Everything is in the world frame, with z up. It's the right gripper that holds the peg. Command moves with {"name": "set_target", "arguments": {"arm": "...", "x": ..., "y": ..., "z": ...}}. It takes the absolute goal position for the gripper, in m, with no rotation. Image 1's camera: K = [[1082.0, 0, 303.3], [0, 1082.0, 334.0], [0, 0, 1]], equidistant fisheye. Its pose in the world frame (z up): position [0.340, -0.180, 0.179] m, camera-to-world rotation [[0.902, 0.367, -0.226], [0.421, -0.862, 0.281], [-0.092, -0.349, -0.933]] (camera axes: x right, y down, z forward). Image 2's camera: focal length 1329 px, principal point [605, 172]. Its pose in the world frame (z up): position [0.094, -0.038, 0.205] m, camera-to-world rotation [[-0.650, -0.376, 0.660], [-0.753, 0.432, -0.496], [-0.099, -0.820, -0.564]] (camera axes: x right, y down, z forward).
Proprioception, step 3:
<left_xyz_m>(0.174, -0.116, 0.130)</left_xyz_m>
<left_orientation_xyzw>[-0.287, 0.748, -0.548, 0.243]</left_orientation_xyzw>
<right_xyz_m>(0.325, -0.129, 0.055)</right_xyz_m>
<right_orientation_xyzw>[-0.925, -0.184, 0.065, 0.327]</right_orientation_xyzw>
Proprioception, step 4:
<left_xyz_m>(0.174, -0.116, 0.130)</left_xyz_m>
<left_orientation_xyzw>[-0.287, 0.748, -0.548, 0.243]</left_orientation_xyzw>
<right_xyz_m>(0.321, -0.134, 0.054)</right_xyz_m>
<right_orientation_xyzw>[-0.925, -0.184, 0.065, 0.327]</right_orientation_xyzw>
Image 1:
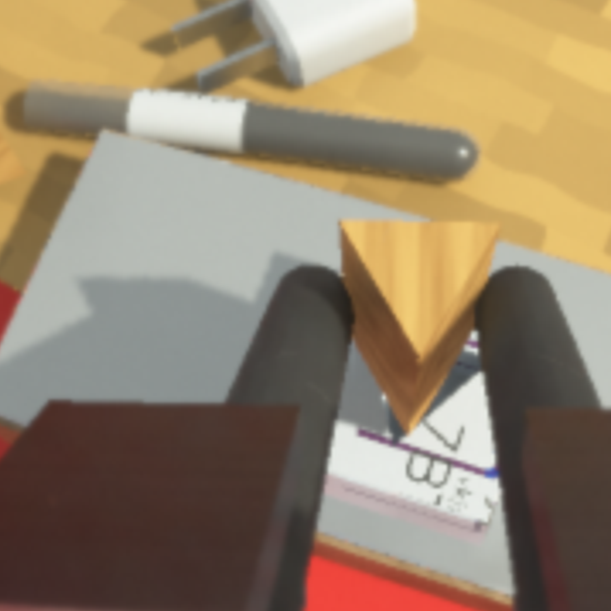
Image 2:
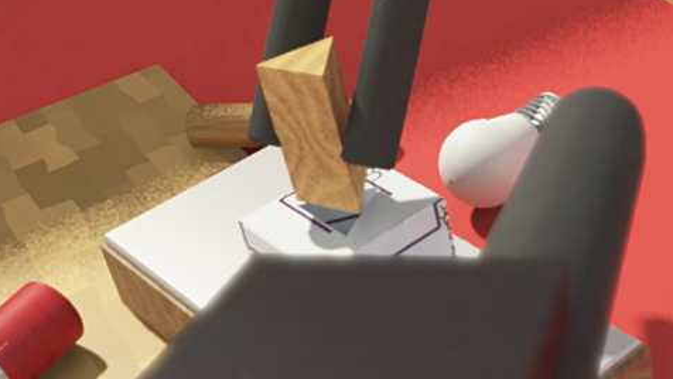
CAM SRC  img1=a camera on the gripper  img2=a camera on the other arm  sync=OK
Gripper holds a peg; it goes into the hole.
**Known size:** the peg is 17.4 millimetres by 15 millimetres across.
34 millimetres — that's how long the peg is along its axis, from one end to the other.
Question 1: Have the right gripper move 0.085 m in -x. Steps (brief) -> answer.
Now at (0.321, -0.134, 0.054)
Move by (-0.085, 0.000, 0.000)
x: 0.321 - 0.085 = 0.236
y: -0.134 + 0.000 = -0.134
z: 0.054 + 0.000 = 0.054
So: {"name": "set_target", "arguments": {"arm": "right", "x": 0.236, "y": -0.134, "z": 0.054}}

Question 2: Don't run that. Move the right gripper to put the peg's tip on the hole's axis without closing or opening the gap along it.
{"name": "set_target", "arguments": {"arm": "right", "x": 0.322, "y": -0.133, "z": 0.054}}
